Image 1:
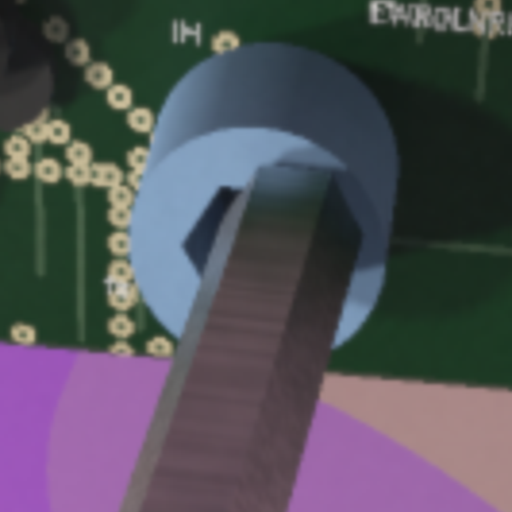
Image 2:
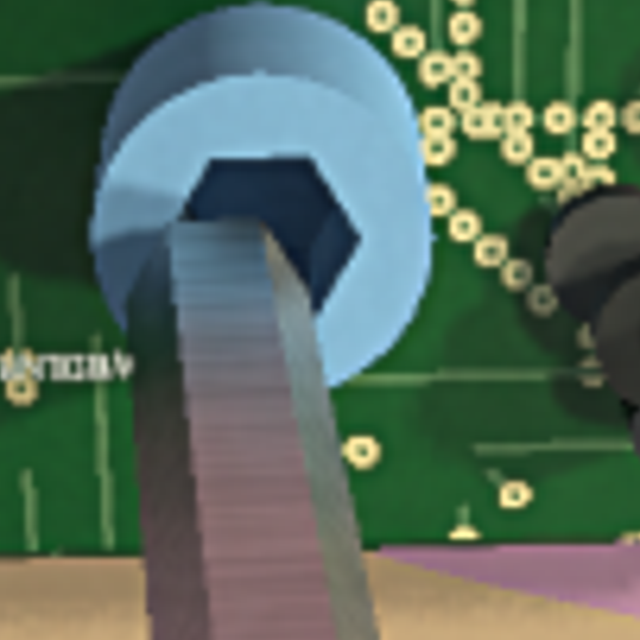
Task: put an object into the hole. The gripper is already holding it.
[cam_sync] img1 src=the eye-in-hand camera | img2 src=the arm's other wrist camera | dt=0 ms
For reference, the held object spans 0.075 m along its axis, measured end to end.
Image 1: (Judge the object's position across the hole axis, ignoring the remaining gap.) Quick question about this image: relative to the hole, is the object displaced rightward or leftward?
It's displaced rightward.
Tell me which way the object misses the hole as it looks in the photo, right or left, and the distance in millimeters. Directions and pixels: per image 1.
Right, 2 millimeters
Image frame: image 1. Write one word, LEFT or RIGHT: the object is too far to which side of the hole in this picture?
RIGHT
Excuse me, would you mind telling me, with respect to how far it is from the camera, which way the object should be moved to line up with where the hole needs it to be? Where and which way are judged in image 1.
Farther from the camera
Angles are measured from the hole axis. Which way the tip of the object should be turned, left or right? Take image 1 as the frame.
It should be turned to the left.
